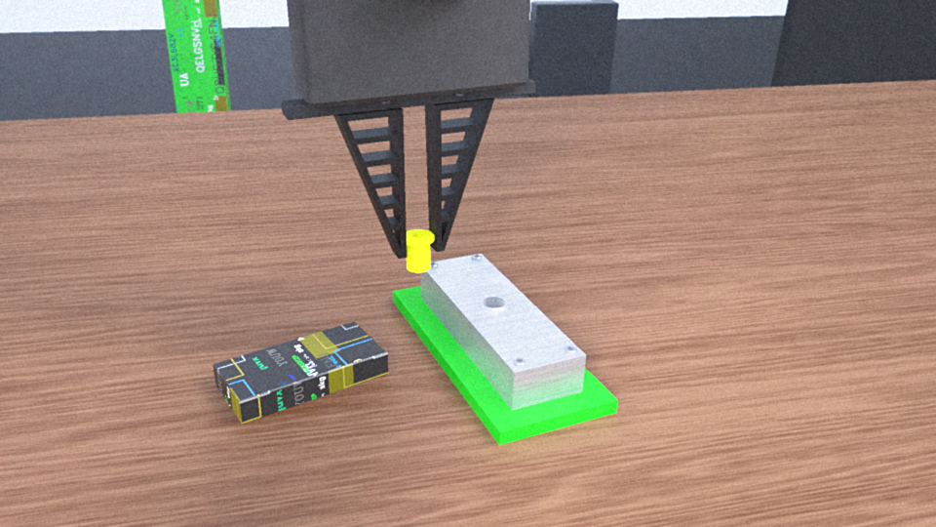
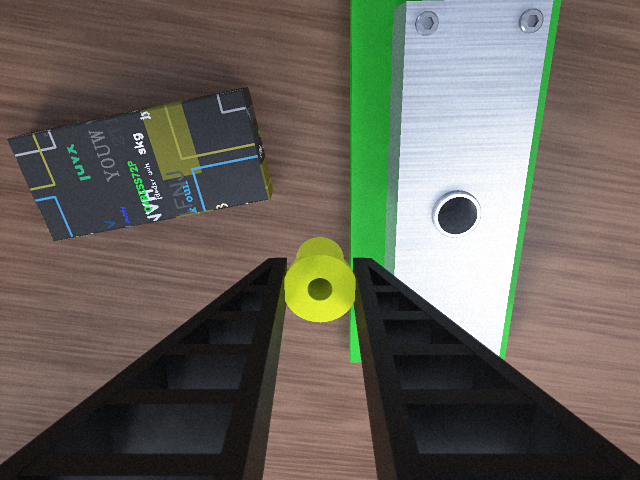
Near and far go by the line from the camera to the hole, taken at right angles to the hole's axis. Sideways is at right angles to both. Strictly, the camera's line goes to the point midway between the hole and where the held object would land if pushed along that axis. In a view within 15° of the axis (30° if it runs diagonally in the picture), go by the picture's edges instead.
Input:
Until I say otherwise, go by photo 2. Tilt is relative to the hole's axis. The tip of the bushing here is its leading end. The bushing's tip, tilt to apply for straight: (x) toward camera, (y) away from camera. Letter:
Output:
x

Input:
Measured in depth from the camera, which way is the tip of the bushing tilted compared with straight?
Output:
Away from the camera

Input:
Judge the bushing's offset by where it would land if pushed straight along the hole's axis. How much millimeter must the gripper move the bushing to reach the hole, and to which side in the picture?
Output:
38.9 mm to the right
